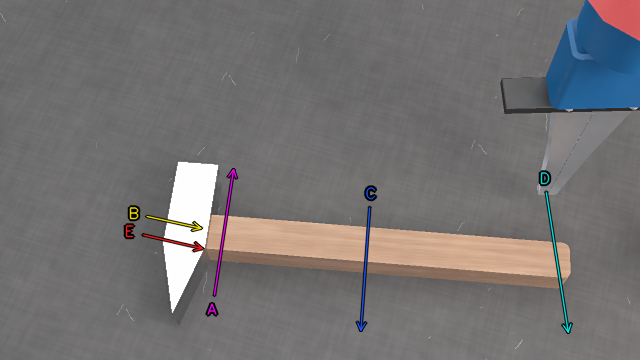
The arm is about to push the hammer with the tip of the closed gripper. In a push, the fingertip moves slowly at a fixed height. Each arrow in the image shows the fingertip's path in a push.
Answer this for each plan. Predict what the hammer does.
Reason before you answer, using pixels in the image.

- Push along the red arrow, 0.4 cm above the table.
Center of mass: (216, 231)
Path: (143, 234) to (202, 248)
Looking along the push, its line passes 1.0 cm right of the center of mass.
Pushing on the right turns it counterclockwise.
Answer: It slides, and turns counterclockwise by about 10° (seen from above).
